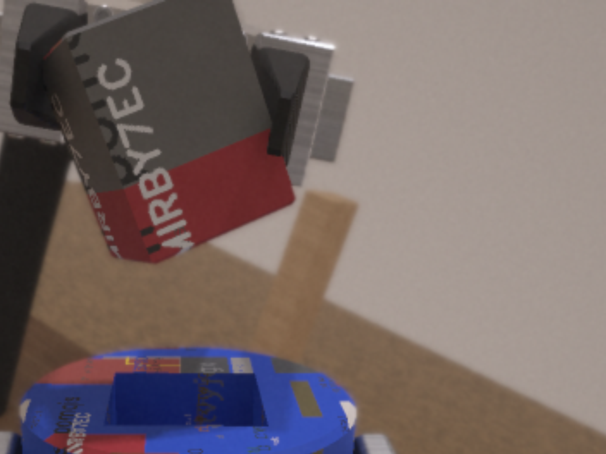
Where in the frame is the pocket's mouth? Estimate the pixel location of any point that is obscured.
[185, 397]
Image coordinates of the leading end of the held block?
[198, 233]
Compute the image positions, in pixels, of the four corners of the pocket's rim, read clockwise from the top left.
[114, 372], [254, 373], [268, 426], [103, 425]
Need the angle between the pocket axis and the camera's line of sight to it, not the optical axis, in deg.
70
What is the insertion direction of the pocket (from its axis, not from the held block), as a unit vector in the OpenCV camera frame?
[0.00, 0.93, 0.36]
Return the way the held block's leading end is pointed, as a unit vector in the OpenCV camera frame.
[0.35, 0.88, 0.31]
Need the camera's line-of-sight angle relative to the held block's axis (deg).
82
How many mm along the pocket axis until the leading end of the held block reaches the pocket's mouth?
32 mm
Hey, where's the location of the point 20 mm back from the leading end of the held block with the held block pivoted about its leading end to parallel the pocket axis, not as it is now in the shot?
[200, 118]
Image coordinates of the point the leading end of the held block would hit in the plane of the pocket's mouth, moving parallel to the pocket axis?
[196, 396]
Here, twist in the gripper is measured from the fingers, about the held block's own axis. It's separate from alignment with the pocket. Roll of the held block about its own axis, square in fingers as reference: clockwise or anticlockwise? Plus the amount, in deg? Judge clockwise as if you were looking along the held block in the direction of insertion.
19° anticlockwise
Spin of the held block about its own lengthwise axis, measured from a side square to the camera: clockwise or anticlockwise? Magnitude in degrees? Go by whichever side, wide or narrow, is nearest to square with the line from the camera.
18° anticlockwise
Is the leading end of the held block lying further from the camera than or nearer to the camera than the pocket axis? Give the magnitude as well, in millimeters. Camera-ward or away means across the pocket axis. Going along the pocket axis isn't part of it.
0 mm
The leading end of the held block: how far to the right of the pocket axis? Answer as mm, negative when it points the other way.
+2
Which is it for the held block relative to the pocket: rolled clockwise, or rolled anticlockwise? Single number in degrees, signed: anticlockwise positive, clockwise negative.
+20
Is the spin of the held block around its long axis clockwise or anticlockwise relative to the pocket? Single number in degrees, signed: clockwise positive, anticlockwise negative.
-20
